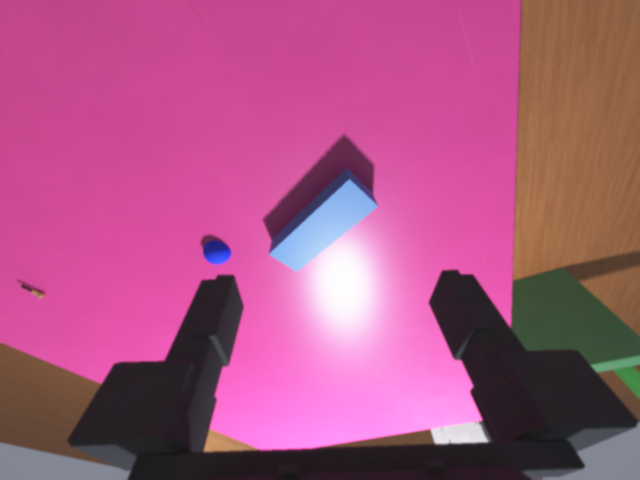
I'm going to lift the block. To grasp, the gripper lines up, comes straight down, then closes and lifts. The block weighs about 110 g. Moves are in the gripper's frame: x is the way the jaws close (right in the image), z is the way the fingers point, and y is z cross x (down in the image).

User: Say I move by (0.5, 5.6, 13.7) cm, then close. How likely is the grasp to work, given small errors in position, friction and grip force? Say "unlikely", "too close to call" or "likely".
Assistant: too close to call

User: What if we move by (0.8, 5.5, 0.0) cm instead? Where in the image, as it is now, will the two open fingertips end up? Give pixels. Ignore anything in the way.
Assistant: (271, 352) and (421, 348)

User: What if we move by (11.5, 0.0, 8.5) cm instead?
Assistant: (422, 197) and (543, 195)

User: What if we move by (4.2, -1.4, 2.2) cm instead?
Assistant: (328, 235) and (507, 232)

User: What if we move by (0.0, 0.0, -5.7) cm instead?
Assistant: (194, 449) and (509, 439)

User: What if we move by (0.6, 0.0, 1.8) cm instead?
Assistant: (259, 263) and (431, 259)

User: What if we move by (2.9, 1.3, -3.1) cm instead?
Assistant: (303, 371) and (525, 365)

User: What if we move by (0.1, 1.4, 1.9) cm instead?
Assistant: (254, 280) and (415, 276)
